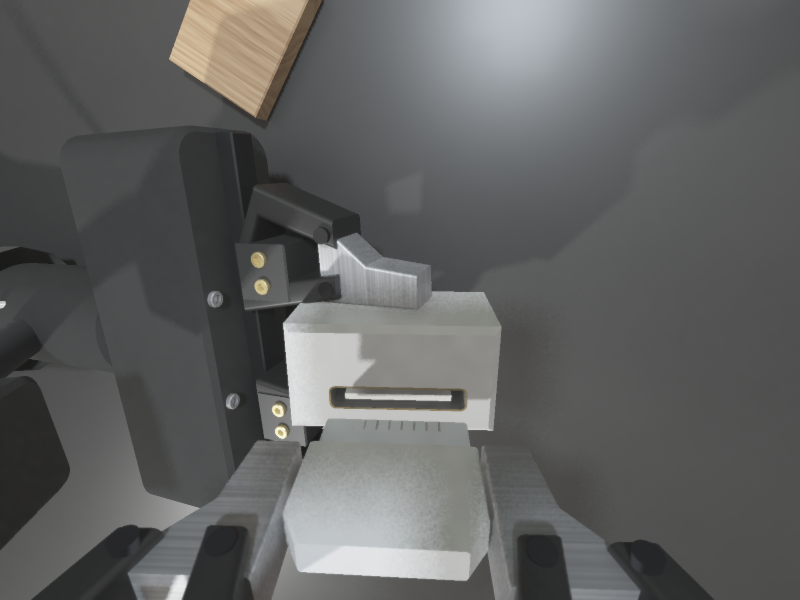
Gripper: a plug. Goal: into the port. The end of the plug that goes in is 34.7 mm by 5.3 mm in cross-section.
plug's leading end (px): (396, 428)
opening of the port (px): (397, 398)
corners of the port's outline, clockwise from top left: (330, 387), (466, 390), (464, 409), (331, 406)
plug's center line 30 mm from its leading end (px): (384, 532)
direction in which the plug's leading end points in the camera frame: [0.06, -0.34, 0.94]
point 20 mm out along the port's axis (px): (393, 447)
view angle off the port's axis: 31°
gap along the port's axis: 6.9 mm
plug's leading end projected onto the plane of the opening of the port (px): (397, 413)

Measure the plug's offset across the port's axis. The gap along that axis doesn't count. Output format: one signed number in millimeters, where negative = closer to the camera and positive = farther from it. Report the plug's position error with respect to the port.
4.3

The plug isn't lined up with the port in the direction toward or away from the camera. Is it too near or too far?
Too far

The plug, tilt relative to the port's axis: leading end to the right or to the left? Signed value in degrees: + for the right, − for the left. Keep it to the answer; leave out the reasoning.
+1

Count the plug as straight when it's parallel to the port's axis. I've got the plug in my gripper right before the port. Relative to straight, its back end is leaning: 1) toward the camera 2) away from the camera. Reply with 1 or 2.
2

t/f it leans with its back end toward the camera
false
